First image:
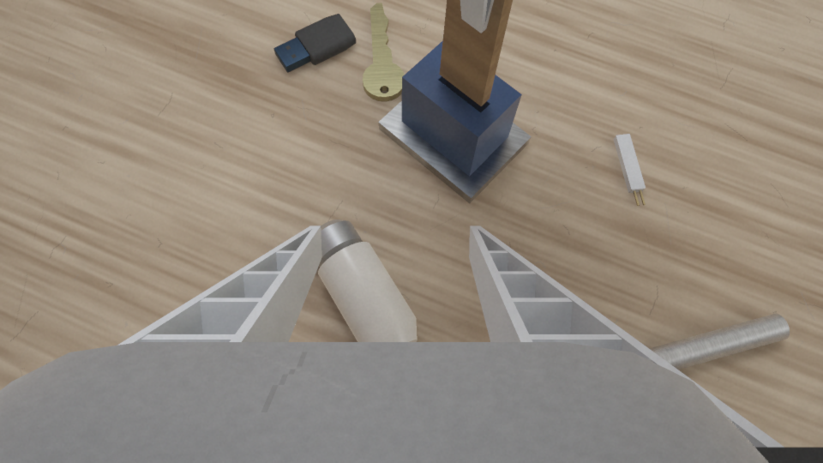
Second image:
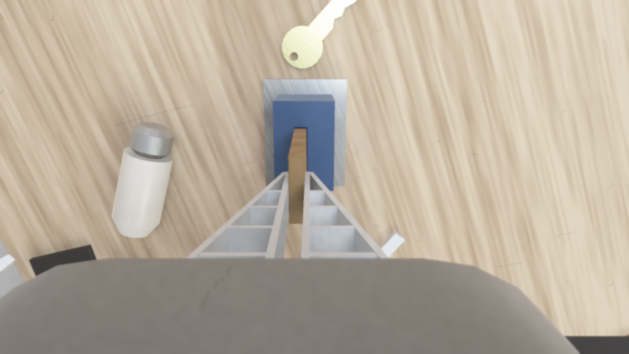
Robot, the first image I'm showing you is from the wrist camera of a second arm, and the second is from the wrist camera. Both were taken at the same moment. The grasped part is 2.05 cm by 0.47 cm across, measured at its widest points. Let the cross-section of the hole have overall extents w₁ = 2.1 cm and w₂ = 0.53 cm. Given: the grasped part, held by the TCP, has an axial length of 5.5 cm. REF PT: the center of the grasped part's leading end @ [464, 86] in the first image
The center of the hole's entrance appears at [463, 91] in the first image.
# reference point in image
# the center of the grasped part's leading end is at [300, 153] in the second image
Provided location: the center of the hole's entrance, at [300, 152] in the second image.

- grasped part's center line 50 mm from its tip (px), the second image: [297, 186]
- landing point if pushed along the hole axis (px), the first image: [463, 91]
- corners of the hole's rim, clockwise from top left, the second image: [294, 127], [307, 127], [307, 177], [294, 177]

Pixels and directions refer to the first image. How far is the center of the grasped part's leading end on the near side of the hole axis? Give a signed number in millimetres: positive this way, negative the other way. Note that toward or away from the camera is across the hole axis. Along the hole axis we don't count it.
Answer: -0.1

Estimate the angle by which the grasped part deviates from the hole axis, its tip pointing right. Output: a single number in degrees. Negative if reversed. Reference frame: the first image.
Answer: 0
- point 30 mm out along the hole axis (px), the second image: [298, 170]
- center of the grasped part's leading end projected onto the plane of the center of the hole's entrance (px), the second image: [300, 151]
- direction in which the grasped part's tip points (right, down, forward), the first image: [-0.02, 0.37, 0.93]
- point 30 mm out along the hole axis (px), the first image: [472, 39]
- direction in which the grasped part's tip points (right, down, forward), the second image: [0.00, -0.25, 0.97]
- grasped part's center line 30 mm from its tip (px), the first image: [473, 32]

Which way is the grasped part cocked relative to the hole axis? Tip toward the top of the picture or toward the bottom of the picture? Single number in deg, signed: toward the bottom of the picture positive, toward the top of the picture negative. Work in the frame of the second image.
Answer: 0

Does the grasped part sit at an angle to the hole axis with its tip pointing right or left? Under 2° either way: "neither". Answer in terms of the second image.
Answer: neither
